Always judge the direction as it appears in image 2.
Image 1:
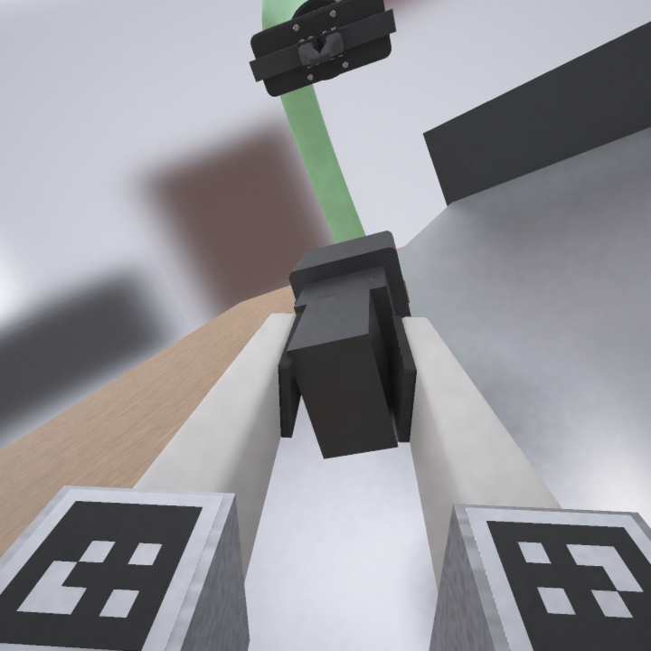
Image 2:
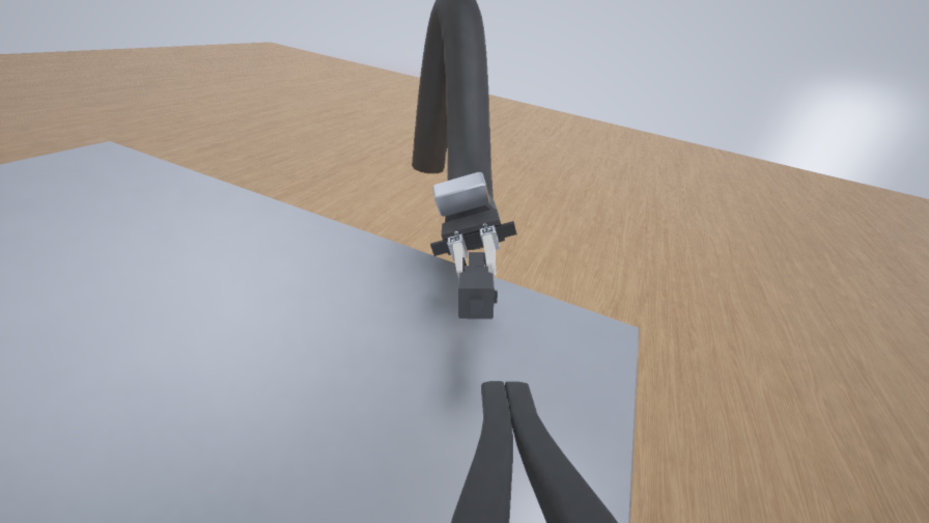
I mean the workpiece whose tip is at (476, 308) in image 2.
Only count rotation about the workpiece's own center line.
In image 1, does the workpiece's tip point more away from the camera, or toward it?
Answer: away
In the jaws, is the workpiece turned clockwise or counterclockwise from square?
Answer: clockwise
